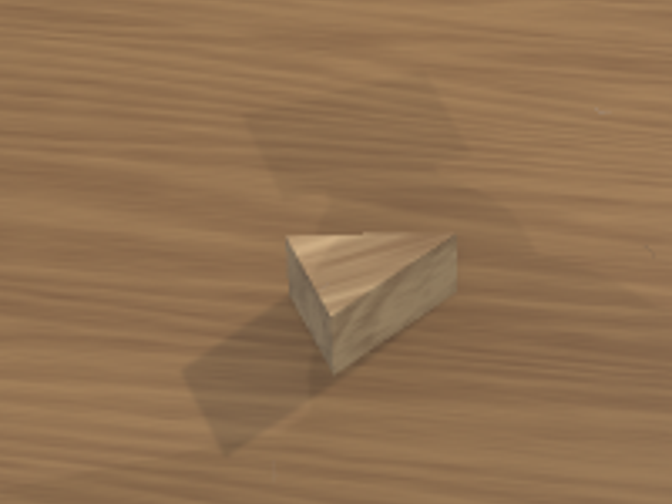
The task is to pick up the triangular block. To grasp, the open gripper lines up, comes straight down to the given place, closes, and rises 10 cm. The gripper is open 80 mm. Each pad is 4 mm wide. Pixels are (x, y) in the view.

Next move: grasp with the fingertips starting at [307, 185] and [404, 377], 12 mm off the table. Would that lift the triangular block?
Yes
